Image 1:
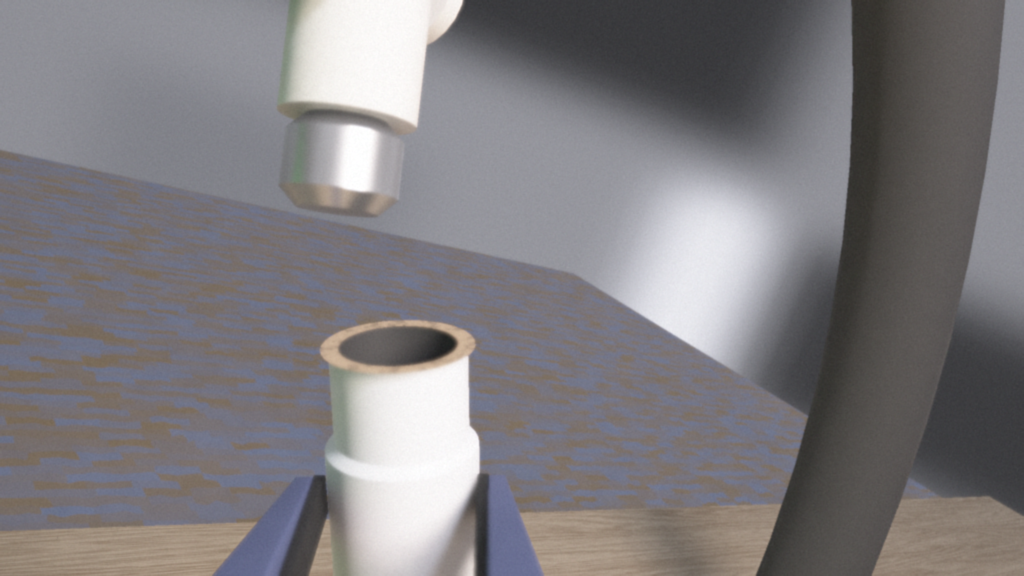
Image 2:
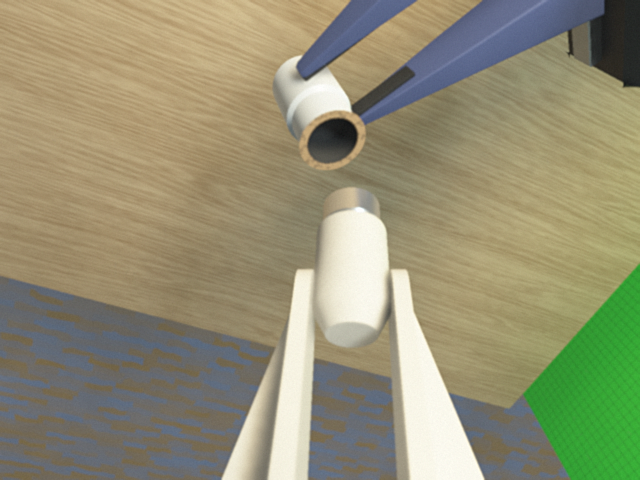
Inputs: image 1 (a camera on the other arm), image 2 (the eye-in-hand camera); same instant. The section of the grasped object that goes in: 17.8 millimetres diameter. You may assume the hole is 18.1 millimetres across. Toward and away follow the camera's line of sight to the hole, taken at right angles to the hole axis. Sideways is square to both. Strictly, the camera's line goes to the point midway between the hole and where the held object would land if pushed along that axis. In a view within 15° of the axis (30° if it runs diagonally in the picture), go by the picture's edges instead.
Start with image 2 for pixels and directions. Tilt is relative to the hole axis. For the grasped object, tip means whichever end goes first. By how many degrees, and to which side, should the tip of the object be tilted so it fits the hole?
18.6° to the left

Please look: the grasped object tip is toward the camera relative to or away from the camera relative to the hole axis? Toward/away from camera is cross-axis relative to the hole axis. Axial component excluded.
away

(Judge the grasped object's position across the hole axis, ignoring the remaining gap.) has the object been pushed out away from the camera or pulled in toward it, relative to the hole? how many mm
pushed out away from the camera, 10 mm

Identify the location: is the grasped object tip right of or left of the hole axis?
left
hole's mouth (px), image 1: [398, 345]
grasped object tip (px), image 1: [337, 211]
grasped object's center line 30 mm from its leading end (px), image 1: [359, 15]
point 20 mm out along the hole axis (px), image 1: [393, 215]
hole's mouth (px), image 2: [332, 141]
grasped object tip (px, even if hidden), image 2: [351, 202]
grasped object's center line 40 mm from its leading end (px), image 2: [351, 308]
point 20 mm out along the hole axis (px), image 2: [352, 177]
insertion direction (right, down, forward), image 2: [-0.28, -0.70, 0.66]
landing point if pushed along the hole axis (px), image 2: [332, 166]
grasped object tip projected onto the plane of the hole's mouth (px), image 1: [344, 334]

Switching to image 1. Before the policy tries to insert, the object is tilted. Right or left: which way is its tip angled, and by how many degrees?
Left, 9.3 degrees

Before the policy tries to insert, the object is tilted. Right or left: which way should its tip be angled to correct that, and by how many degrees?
Right, 9.3 degrees
